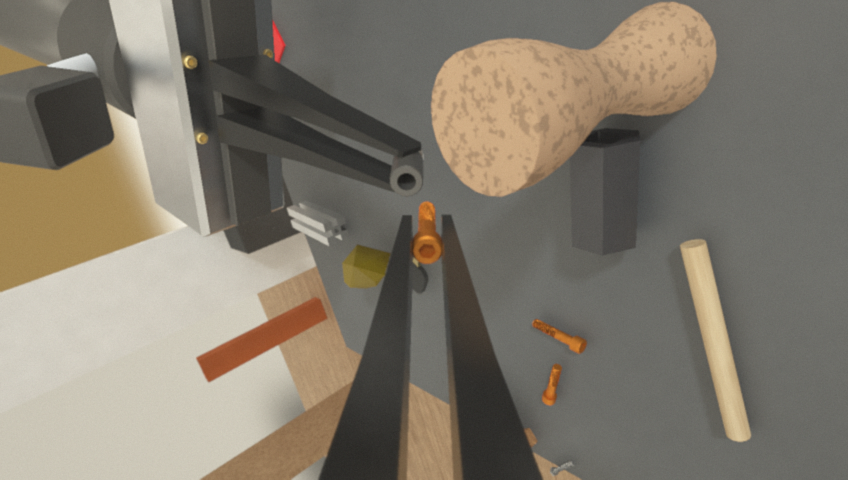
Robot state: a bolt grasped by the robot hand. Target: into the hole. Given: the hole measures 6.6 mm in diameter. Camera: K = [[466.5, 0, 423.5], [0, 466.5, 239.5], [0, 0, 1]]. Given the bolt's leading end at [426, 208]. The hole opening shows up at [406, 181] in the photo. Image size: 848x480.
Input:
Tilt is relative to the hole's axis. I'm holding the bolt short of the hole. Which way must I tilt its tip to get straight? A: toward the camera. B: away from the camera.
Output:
A

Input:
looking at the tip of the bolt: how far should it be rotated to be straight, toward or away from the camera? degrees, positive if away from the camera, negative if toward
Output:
-7°

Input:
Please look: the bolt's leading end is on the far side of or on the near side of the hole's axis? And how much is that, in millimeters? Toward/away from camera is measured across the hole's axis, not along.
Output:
1.2 mm to the near side
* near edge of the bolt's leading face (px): [427, 201]
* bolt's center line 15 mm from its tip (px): [427, 228]
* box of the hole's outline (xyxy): [396, 172, 416, 190]
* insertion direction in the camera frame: [0.00, -0.53, 0.85]
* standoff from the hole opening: 21.3 mm
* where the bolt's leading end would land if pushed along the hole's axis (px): [426, 179]
